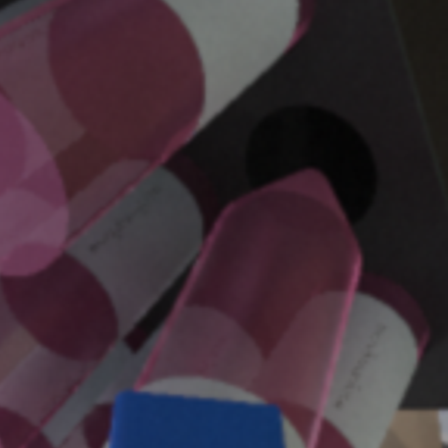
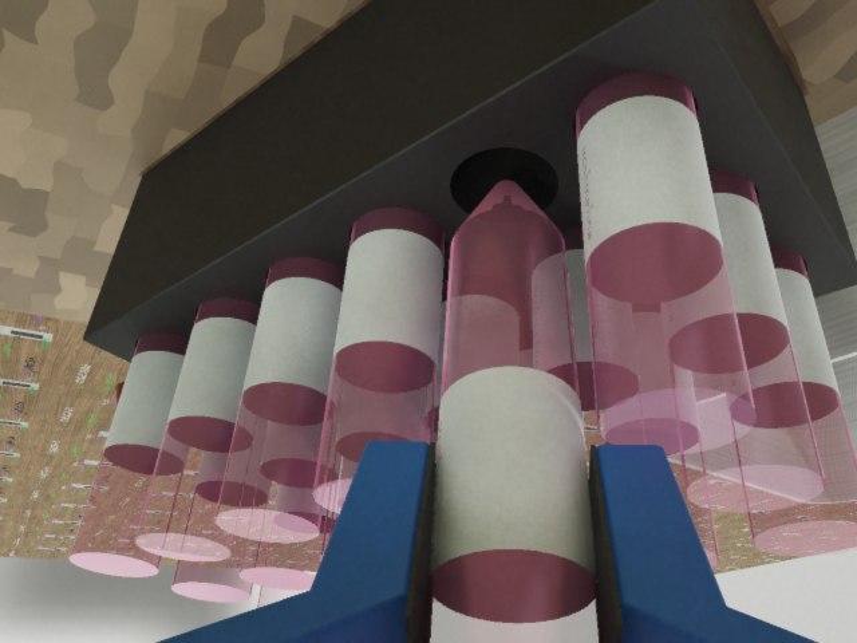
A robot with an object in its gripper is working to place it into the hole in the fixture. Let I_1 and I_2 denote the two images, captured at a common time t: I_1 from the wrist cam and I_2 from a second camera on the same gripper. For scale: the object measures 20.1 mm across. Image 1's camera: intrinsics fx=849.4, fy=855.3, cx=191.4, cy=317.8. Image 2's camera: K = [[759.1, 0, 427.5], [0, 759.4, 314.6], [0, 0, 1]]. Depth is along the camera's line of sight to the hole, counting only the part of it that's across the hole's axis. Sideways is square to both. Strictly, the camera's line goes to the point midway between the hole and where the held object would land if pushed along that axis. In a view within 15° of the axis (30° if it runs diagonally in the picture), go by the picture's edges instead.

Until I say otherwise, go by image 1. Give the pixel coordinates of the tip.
(310, 184)

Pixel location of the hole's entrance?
(309, 172)

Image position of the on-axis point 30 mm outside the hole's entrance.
(222, 278)

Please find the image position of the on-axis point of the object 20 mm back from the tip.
(281, 264)

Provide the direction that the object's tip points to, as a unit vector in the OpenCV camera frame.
[0.29, -0.63, 0.72]

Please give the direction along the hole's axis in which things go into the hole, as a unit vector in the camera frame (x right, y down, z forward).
[0.46, -0.56, 0.69]

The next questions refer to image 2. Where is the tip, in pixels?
(506, 190)

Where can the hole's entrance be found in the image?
(503, 187)

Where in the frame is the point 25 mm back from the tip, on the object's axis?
(507, 280)

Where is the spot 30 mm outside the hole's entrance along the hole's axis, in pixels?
(503, 315)

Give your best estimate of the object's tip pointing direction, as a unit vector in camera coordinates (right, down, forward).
[0.06, -0.72, 0.69]

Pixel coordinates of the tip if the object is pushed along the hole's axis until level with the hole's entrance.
(506, 182)

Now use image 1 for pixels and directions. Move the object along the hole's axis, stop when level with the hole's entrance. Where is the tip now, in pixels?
(315, 178)

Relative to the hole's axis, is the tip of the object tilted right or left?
left

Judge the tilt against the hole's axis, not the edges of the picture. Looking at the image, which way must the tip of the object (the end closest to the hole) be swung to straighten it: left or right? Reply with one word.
right

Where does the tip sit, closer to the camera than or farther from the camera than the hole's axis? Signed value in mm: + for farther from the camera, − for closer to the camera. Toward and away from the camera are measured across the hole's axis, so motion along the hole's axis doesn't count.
0

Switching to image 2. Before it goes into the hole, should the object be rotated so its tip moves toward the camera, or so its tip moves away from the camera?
It should be rotated so its tip moves toward the camera.

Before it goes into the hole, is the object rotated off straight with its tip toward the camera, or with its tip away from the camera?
It's rotated with its tip away from the camera.

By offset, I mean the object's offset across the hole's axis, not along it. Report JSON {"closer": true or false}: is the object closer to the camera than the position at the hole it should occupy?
{"closer": true}

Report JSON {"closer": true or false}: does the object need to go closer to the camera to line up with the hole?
{"closer": false}
